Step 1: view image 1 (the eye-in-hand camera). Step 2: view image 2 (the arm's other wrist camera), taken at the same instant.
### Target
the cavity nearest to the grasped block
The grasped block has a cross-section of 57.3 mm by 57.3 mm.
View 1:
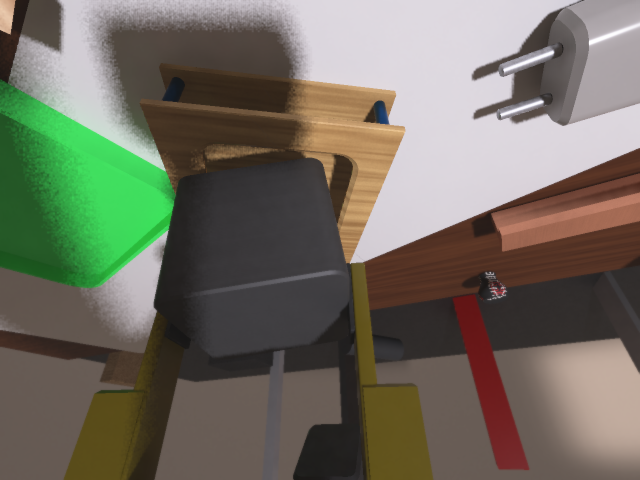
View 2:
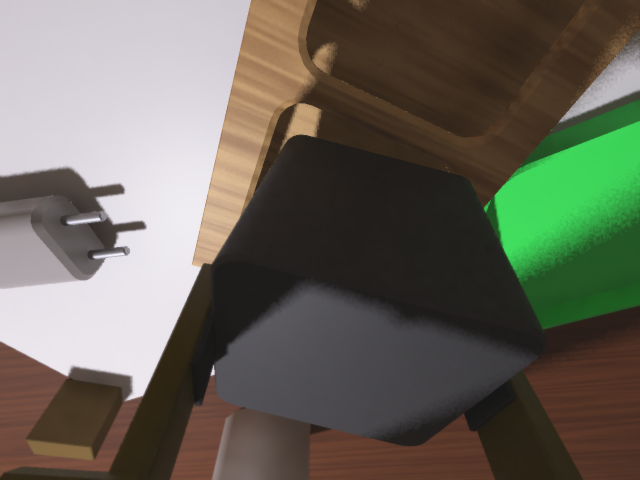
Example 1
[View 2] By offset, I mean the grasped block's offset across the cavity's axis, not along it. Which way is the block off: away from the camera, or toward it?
away
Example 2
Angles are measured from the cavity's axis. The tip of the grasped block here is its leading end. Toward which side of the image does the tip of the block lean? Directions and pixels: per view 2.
Right
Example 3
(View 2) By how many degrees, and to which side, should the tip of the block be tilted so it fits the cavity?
9° to the left
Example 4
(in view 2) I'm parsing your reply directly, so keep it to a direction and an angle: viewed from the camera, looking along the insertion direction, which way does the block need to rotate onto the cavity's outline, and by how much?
clockwise 11°
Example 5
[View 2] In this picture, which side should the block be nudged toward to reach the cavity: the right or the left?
It should be nudged toward the left.
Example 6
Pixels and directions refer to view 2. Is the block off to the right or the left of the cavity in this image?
The right
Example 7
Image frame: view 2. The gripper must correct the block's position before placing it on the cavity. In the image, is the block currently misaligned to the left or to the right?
To the right
